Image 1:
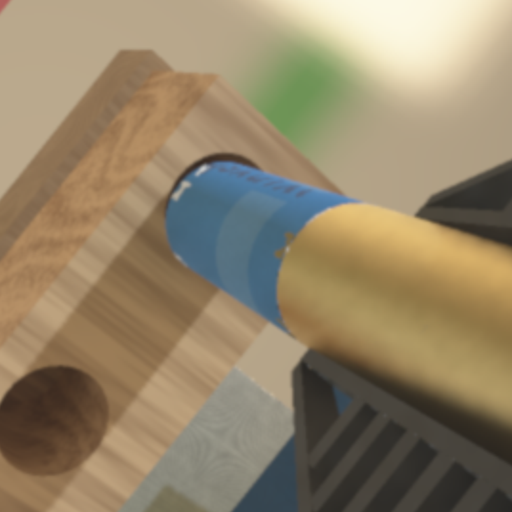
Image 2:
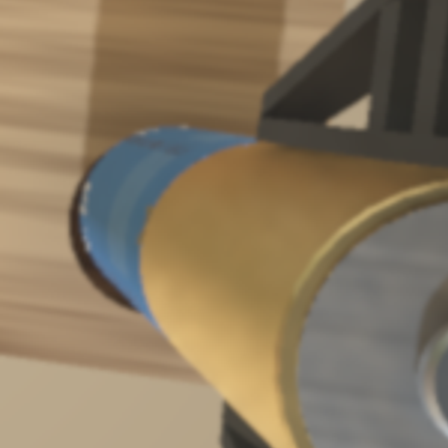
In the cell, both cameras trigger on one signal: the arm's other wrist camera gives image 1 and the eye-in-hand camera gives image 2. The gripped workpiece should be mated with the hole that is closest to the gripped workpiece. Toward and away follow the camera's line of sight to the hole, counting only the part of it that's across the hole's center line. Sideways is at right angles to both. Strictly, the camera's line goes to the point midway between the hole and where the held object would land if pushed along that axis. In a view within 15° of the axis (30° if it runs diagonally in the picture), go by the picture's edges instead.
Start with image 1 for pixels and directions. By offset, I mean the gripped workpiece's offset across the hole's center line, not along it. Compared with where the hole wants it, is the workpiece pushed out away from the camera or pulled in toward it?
Pulled in

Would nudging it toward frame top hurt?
No

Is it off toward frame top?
No

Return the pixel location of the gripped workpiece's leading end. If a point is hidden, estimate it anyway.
[218, 218]

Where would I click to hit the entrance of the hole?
[220, 211]

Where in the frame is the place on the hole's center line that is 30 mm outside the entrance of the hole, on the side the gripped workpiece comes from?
[337, 263]

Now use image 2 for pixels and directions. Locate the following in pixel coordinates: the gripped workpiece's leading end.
[171, 214]

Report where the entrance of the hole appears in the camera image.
[163, 225]

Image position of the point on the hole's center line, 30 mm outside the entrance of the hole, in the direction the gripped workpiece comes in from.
[244, 273]

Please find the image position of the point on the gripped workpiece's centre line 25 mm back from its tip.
[240, 250]

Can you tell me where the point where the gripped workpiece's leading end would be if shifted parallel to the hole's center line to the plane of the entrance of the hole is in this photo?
[168, 213]

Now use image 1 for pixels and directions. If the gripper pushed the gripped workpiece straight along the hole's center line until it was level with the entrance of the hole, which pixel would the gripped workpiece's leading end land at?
[213, 216]
